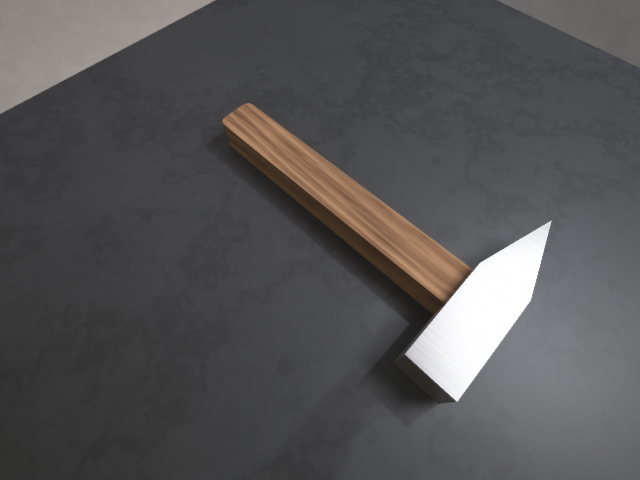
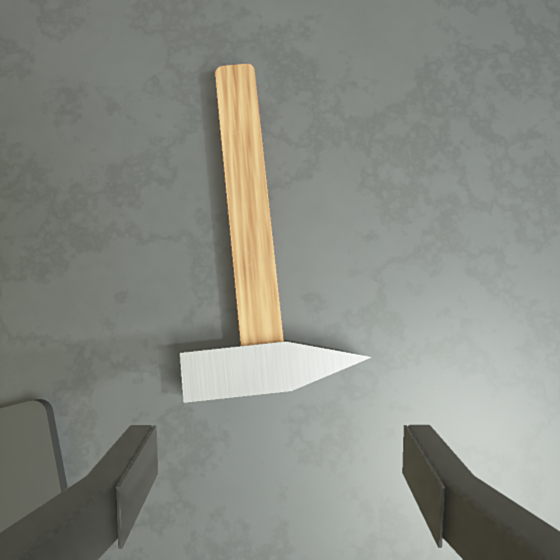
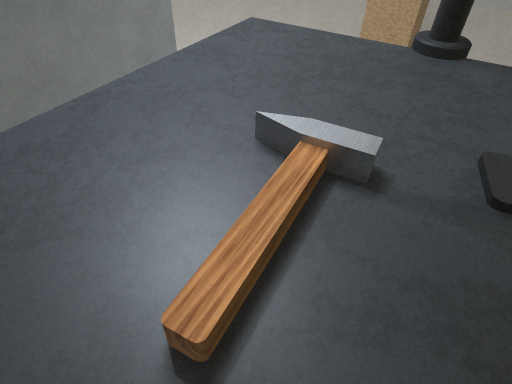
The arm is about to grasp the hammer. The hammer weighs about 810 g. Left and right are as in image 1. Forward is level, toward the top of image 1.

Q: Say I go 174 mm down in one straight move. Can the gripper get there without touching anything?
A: No
